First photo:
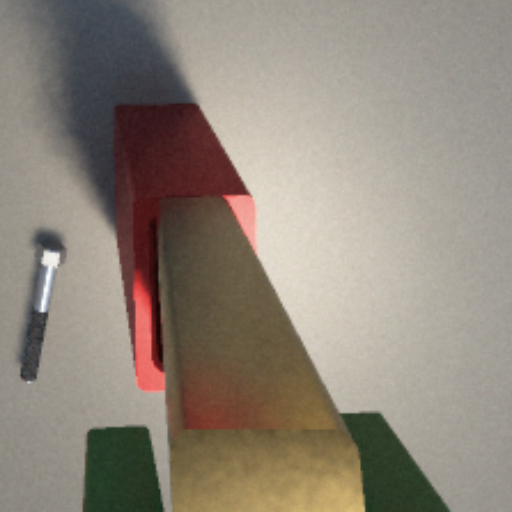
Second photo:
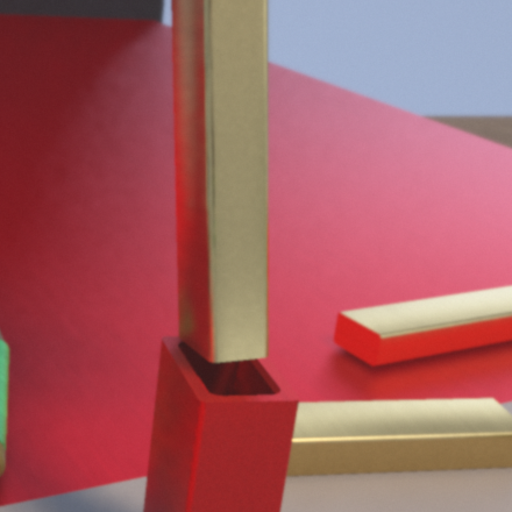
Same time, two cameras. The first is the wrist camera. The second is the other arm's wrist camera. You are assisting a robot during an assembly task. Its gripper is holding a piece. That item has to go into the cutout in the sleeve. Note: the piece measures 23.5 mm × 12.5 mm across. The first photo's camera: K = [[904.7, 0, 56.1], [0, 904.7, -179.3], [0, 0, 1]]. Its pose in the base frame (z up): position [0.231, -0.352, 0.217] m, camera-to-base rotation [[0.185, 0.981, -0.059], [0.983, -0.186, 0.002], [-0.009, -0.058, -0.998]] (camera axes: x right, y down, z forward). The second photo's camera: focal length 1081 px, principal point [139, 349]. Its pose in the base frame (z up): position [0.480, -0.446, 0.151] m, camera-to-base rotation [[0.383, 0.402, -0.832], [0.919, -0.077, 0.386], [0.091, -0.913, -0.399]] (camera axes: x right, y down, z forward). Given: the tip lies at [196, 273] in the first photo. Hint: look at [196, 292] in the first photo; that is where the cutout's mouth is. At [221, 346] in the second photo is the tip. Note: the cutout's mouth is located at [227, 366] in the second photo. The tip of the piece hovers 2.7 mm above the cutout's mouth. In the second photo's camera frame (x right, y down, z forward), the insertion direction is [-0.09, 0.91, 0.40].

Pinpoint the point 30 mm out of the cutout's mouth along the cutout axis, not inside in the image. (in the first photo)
[228, 395]
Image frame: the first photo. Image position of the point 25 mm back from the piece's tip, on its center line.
[206, 318]
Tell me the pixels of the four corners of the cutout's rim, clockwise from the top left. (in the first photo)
[154, 218], [234, 217], [238, 367], [157, 368]
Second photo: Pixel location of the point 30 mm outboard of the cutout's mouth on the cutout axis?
[246, 226]
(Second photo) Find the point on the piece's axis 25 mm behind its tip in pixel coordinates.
[220, 226]
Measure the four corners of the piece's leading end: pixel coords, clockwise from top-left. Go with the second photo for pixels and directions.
[176, 336], [231, 331], [270, 357], [210, 363]
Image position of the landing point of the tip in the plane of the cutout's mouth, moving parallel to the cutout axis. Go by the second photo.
[220, 357]
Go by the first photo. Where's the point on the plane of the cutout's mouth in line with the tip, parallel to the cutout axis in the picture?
[194, 266]
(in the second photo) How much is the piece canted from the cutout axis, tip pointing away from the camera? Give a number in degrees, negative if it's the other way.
-8
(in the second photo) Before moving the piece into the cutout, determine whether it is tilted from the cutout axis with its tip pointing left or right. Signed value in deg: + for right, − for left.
8
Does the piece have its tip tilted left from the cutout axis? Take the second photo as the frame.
No
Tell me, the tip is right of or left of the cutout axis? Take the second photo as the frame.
Left
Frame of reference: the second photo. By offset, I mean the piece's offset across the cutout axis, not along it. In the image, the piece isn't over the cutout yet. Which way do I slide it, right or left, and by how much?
Right, 2 mm
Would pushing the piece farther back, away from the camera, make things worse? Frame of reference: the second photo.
Yes
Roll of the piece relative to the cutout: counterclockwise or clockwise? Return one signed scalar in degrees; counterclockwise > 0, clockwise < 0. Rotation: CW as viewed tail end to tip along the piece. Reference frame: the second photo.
1
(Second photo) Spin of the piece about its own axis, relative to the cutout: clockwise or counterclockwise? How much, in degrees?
1° counterclockwise
